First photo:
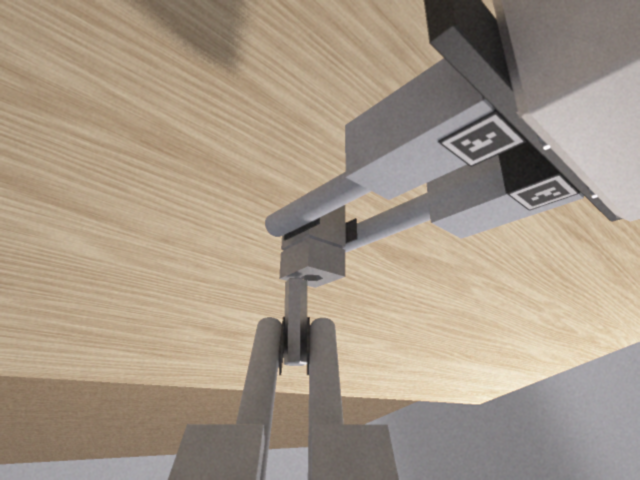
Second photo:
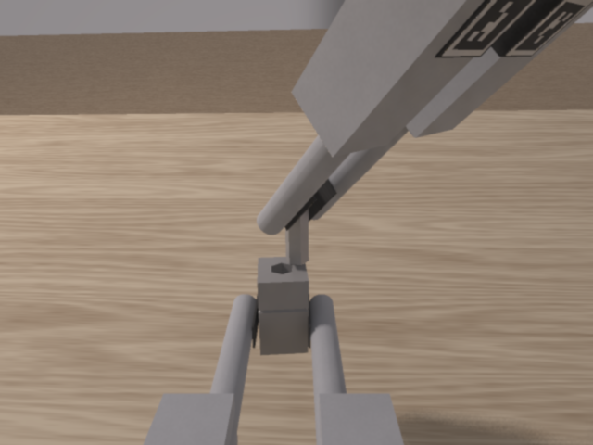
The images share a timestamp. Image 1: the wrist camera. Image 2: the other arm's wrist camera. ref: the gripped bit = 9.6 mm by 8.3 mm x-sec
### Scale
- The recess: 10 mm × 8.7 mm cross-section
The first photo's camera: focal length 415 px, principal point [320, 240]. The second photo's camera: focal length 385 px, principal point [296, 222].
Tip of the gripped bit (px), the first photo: [296, 280]
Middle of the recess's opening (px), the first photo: [311, 277]
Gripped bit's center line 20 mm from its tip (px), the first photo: [295, 327]
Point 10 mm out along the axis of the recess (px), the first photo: [311, 300]
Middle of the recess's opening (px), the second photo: [282, 268]
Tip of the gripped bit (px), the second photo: [297, 261]
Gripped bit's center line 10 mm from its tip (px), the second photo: [296, 239]
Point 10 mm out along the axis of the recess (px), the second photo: [281, 246]
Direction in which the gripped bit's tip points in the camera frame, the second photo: [0.02, 0.91, 0.41]
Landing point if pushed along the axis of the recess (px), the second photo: [297, 265]
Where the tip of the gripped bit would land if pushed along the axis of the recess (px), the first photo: [296, 276]
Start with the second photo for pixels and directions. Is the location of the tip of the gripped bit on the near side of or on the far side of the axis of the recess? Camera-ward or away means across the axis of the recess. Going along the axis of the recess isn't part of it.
Far side
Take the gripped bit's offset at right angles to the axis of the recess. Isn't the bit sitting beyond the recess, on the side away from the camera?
Yes
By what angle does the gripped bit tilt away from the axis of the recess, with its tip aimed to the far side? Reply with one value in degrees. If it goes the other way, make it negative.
+1.9
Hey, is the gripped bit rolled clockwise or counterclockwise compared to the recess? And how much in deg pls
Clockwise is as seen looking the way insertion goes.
13.6 degrees counterclockwise
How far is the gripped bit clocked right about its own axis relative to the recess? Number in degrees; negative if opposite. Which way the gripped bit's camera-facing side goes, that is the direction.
+13.6
